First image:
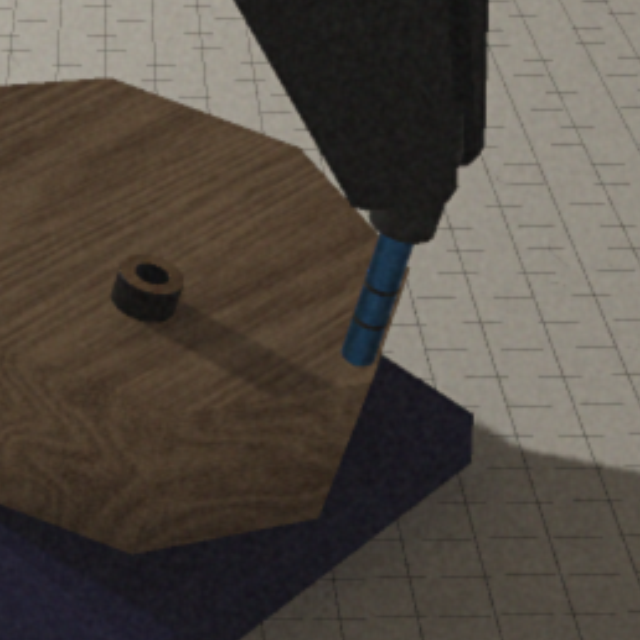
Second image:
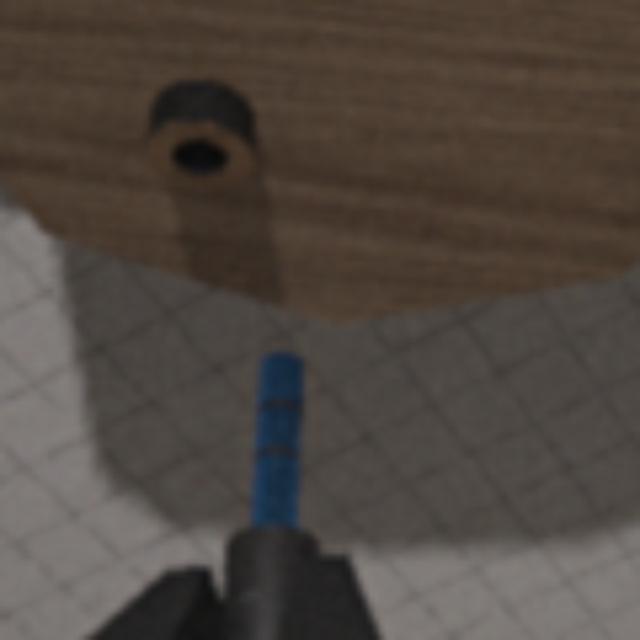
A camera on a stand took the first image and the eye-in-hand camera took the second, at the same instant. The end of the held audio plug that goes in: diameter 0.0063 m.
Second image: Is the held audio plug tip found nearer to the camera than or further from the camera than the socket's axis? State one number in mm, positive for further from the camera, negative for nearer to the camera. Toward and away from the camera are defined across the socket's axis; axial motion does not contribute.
39
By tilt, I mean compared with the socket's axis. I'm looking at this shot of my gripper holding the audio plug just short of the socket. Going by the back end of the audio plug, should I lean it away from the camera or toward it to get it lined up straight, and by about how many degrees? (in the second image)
Away from the camera, 2°
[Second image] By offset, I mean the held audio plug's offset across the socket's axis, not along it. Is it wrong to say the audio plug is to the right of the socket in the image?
No
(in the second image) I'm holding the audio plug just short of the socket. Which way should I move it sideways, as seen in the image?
Left.
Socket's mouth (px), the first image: (152, 274)
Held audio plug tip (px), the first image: (356, 359)
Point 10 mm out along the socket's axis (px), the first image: (166, 230)
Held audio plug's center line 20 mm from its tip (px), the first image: (386, 270)
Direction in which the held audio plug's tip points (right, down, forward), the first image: [-0.23, 0.82, 0.53]
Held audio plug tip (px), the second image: (282, 359)
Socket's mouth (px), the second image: (200, 157)
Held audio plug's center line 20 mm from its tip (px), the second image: (276, 481)
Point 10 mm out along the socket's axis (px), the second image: (194, 224)
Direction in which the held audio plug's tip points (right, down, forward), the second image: [-0.06, -0.83, 0.55]
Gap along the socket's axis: 1 mm
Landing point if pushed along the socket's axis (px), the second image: (282, 353)
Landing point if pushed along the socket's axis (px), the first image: (354, 364)
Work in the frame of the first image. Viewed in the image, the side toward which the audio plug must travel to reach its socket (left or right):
Left
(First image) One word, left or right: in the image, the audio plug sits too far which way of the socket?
right
